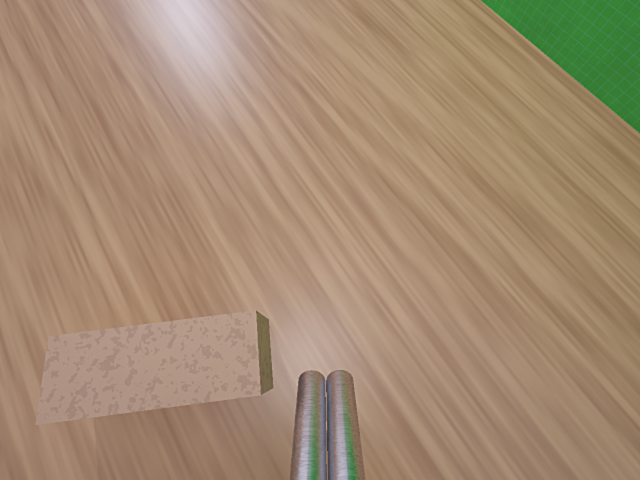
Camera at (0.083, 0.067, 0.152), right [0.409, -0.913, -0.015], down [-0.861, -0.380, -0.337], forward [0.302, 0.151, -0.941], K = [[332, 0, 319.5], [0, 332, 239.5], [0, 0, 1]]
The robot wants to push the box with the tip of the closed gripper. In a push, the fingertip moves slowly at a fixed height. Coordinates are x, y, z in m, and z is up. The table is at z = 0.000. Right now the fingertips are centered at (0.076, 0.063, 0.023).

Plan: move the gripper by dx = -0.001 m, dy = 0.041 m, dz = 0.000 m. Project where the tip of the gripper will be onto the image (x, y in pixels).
(225, 337)

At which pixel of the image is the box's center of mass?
(169, 364)

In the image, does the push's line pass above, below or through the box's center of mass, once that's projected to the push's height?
Above it

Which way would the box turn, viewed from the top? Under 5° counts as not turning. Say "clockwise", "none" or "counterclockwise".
counterclockwise

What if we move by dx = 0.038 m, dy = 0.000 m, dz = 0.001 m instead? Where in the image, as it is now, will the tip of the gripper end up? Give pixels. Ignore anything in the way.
(365, 286)

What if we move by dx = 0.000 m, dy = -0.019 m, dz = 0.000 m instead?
(376, 407)

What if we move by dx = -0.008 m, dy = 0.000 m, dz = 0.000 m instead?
(316, 404)

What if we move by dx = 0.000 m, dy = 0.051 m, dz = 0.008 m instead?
(195, 321)
